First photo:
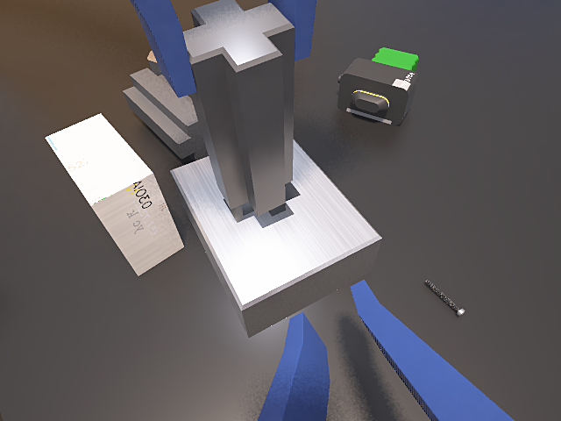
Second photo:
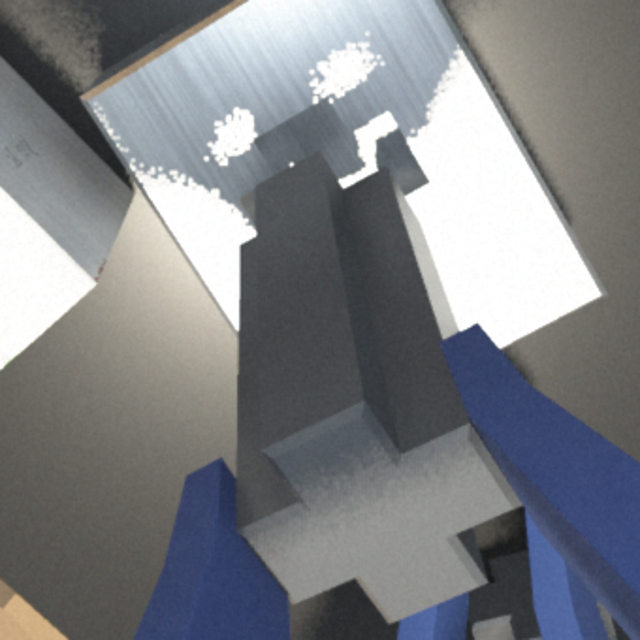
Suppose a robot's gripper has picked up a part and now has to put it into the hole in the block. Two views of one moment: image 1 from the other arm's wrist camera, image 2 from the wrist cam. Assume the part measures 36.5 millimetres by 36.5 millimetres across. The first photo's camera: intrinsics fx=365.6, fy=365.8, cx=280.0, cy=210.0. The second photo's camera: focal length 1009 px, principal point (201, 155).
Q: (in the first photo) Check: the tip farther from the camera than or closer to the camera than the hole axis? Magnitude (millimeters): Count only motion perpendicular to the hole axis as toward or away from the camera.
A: closer, 4.5 mm

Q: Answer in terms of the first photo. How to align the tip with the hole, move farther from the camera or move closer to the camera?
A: farther

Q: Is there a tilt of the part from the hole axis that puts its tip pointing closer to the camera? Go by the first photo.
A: no

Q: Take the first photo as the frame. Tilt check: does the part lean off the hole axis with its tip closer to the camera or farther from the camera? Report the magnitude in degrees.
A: farther, 8 degrees

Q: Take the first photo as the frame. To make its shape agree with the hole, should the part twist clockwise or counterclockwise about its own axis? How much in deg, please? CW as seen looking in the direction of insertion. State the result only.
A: 0 degrees
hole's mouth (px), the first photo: (261, 197)
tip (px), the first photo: (255, 185)
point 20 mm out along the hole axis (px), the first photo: (259, 172)
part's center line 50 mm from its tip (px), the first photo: (246, 116)
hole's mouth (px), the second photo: (333, 190)
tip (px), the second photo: (329, 231)
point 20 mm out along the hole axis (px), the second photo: (340, 216)
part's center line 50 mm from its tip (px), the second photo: (350, 361)
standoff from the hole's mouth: 15.2 mm
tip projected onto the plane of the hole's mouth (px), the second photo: (324, 210)
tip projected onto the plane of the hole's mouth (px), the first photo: (257, 203)

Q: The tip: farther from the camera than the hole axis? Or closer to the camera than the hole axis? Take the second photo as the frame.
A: farther

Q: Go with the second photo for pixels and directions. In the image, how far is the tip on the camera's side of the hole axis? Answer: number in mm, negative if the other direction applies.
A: -4.3
